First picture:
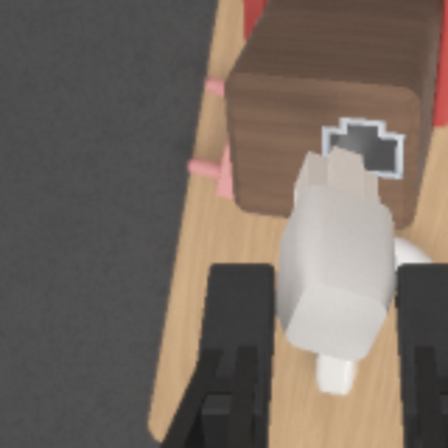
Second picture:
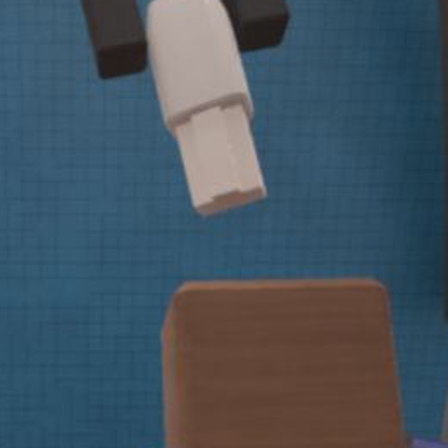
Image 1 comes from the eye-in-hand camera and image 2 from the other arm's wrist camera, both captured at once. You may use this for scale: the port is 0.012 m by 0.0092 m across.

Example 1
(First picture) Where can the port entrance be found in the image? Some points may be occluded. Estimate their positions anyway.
(362, 153)

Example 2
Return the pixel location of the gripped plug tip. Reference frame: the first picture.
(335, 178)

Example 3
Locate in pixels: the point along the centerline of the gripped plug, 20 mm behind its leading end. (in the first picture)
(335, 249)

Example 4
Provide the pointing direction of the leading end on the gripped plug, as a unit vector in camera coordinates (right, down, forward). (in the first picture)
[0.00, -0.59, 0.81]

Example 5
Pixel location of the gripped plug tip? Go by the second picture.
(230, 202)

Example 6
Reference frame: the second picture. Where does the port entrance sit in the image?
(221, 300)

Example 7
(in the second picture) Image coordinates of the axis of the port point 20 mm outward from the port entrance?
(215, 194)

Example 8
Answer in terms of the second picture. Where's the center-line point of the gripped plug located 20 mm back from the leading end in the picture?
(204, 96)

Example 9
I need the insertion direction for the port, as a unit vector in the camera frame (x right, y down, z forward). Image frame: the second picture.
[0.02, 0.97, -0.23]

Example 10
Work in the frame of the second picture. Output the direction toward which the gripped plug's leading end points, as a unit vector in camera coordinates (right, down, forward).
[0.21, 0.97, -0.15]

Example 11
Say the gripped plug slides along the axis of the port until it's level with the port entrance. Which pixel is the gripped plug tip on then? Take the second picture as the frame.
(236, 290)

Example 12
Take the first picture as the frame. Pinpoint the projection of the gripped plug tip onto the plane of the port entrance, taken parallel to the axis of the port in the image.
(353, 125)

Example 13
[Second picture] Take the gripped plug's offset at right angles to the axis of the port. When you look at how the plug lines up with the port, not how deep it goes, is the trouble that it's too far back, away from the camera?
No

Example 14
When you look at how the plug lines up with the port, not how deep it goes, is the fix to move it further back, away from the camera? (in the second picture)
Yes

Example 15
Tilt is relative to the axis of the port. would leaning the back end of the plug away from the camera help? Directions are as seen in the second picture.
yes

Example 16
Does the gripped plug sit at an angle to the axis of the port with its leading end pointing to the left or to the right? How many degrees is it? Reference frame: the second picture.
10° right

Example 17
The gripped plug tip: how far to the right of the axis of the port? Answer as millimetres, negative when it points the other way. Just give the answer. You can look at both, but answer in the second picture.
+2.7

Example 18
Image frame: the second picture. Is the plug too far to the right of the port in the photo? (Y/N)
Y

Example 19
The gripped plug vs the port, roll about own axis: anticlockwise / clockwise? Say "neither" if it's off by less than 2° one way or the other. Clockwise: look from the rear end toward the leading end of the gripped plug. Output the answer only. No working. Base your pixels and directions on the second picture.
clockwise

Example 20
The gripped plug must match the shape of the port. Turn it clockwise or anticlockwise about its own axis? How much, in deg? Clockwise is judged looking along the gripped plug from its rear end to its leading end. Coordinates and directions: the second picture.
20° anticlockwise
